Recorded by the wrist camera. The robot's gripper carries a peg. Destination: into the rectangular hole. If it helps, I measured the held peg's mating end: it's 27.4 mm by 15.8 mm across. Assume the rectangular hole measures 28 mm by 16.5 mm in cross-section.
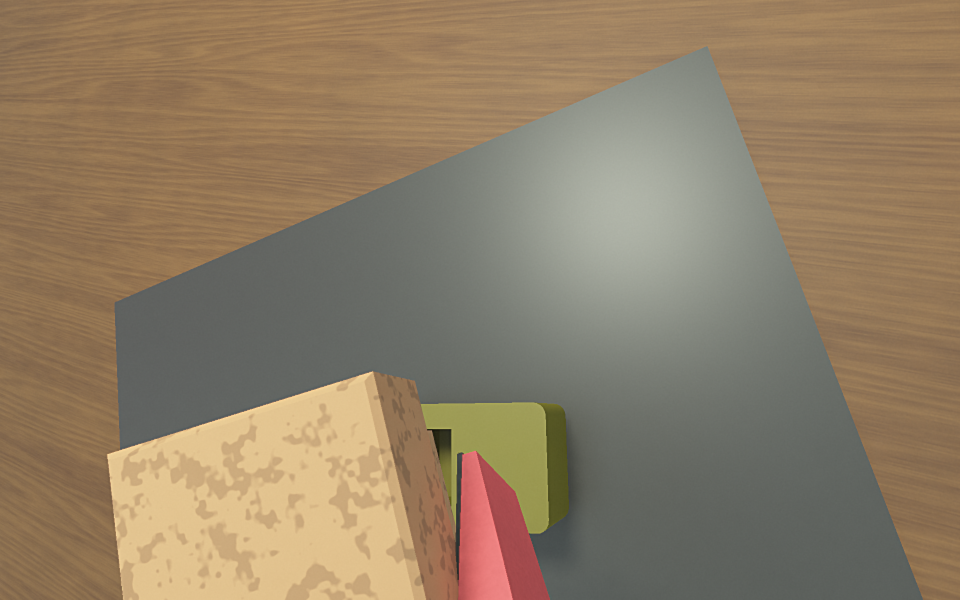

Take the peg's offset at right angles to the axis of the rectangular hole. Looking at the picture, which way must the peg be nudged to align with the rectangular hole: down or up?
Up
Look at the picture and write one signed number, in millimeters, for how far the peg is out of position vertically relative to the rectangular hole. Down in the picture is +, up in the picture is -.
+7.6 mm
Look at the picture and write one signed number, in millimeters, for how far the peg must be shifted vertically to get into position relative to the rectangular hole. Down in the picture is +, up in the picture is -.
-7.6 mm
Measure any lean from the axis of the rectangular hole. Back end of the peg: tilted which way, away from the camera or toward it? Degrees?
Toward the camera, 11.7°
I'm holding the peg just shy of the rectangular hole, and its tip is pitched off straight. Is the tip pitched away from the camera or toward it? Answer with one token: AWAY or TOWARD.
AWAY
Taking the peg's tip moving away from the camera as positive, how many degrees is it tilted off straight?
11.7°
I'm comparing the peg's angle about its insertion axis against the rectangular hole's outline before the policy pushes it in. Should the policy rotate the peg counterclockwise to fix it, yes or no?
No.
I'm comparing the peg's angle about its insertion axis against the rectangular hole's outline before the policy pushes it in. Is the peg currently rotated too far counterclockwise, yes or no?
Yes.
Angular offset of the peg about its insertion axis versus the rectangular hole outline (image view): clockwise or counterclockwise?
counterclockwise
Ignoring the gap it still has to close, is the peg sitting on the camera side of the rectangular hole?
Yes
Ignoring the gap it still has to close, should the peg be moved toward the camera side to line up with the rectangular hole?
No
